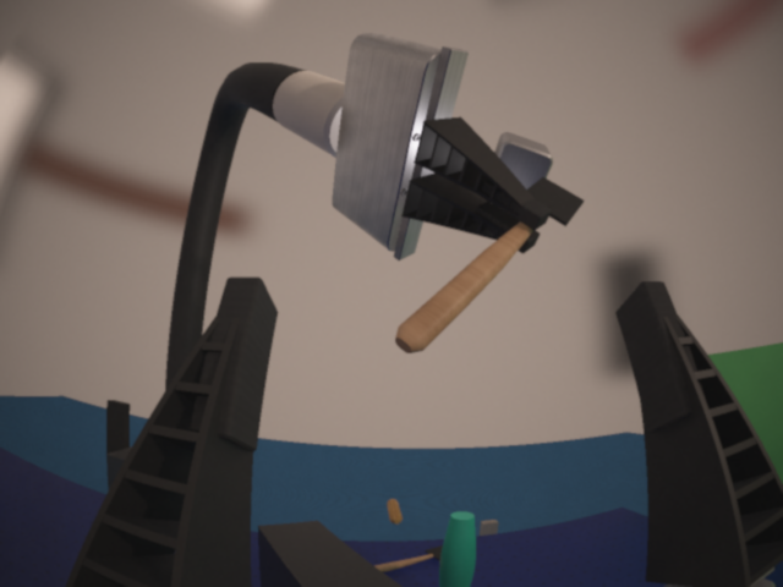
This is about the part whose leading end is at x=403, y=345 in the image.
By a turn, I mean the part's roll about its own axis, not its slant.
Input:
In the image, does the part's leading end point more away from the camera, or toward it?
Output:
toward
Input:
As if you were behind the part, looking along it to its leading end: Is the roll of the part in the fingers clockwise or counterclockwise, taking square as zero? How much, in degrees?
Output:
0°
